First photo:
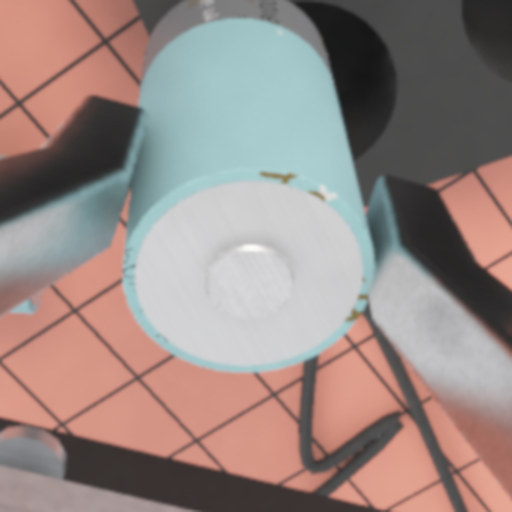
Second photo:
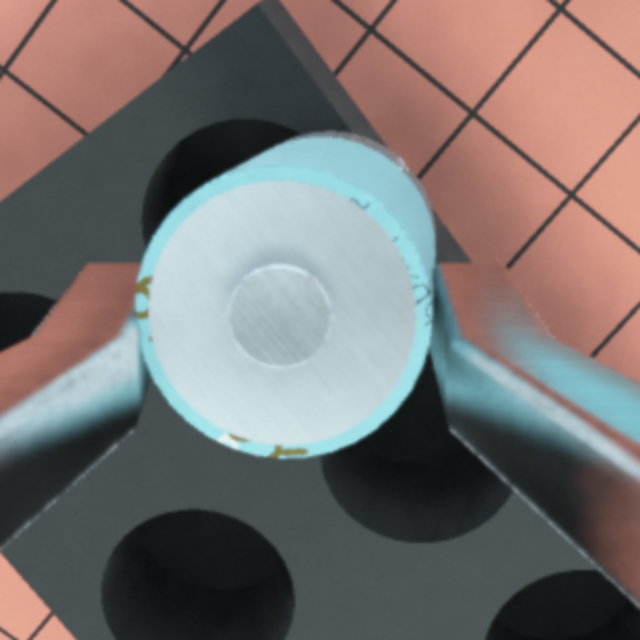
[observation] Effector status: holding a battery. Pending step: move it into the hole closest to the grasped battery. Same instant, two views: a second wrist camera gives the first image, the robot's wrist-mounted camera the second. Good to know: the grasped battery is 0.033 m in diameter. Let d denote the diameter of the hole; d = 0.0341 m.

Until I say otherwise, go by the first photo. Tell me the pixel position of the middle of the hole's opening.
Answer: (304, 91)

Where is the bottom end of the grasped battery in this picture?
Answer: (235, 72)

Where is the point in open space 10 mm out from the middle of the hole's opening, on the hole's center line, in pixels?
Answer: (307, 112)

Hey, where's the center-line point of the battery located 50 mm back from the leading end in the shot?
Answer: (246, 230)

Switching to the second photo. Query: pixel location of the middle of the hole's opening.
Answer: (247, 225)

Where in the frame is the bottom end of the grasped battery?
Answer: (330, 236)

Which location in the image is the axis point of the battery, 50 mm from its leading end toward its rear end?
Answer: (292, 296)

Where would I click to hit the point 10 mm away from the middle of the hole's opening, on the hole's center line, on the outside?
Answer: (241, 239)

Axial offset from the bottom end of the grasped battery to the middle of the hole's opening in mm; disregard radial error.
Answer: 2.7 mm

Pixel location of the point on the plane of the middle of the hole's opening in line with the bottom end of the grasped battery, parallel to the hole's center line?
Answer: (331, 232)

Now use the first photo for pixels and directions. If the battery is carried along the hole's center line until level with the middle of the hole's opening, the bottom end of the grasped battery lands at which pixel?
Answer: (235, 67)

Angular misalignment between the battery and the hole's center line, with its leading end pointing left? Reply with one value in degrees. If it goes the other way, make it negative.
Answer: +1

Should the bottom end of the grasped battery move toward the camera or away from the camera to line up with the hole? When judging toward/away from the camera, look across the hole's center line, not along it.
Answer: away

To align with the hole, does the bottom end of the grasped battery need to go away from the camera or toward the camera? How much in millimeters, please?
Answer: away, 5.7 mm

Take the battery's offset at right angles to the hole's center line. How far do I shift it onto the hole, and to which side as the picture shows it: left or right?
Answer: 12.2 mm to the right

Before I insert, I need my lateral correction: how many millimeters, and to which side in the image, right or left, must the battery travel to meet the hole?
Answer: 12.2 mm, right

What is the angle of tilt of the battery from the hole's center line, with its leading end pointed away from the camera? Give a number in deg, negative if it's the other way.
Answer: -6
